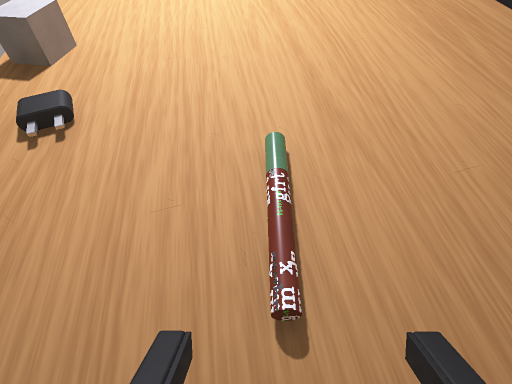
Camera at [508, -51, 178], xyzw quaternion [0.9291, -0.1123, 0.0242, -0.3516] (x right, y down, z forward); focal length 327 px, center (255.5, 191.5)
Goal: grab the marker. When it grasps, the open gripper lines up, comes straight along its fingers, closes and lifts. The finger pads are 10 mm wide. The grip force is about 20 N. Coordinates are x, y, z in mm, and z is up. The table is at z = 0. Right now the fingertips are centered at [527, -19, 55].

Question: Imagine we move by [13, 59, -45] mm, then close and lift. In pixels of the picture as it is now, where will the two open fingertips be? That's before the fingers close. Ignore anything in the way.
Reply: [217, 258] and [347, 257]

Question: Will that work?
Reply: Yes
